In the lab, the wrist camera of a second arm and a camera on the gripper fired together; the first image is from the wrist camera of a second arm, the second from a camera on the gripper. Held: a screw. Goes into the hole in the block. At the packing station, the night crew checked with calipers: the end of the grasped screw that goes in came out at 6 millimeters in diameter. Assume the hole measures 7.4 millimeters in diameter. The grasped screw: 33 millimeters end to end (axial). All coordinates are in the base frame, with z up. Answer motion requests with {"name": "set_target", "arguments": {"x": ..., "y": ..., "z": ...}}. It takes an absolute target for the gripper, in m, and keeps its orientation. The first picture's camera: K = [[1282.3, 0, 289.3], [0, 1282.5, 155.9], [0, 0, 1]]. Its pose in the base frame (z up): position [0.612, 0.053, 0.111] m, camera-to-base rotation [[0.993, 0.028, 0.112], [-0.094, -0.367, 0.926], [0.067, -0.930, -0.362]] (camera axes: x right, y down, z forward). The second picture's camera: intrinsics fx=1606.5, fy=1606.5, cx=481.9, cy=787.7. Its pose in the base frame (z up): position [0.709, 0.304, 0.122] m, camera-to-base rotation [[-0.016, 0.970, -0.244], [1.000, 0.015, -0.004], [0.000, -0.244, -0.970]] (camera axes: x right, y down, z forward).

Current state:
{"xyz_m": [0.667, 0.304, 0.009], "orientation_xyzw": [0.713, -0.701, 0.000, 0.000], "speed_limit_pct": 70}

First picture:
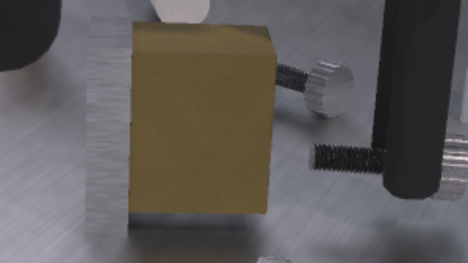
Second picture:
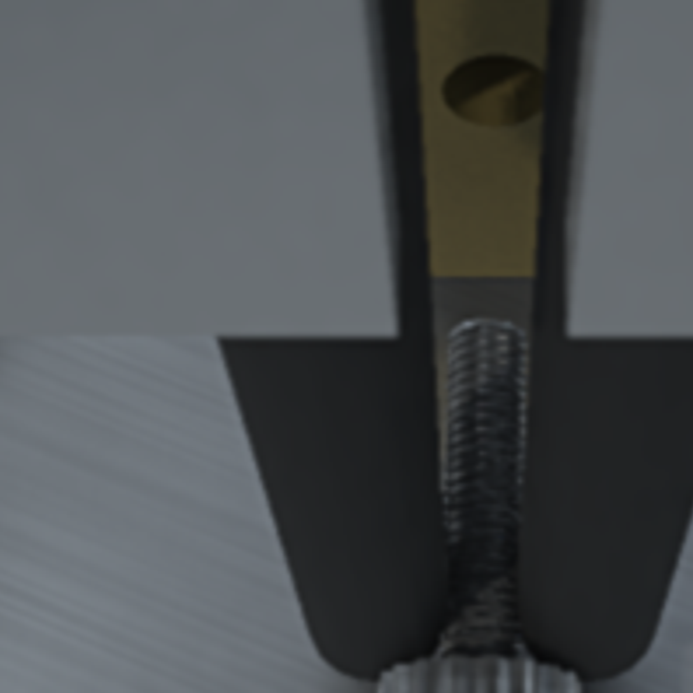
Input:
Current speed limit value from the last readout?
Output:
70%

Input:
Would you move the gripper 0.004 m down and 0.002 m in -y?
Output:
{"name": "set_target", "arguments": {"x": 0.667, "y": 0.302, "z": 0.005}}

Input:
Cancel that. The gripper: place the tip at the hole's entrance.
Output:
{"name": "set_target", "arguments": {"x": 0.657, "y": 0.304, "z": 0.024}}
